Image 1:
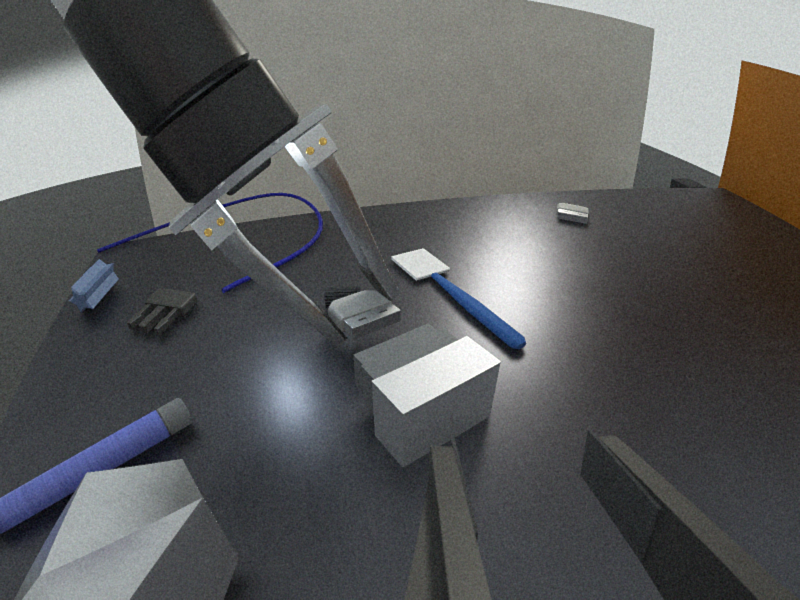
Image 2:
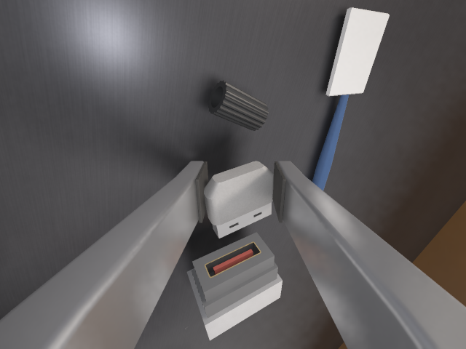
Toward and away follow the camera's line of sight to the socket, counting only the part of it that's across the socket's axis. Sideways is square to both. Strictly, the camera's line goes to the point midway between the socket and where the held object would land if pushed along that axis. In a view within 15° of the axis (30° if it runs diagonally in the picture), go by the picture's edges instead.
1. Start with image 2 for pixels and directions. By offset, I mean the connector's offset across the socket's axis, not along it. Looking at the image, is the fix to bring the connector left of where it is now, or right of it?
The fix is to bring it left.
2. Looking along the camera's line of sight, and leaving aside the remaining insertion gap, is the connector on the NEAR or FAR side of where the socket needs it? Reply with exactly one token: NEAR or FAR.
FAR
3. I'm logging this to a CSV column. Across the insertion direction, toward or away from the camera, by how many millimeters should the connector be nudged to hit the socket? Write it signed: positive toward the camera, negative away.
4
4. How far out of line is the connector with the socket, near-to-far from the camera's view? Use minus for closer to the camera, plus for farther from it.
+4 mm
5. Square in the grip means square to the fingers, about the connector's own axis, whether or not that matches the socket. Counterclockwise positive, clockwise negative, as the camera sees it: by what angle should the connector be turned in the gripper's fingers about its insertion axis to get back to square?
-29°
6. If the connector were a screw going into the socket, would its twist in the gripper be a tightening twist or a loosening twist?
It would be a loosening twist of 29 degrees.
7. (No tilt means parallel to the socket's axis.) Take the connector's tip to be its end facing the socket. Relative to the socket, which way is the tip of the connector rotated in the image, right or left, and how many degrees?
Right, 2 degrees
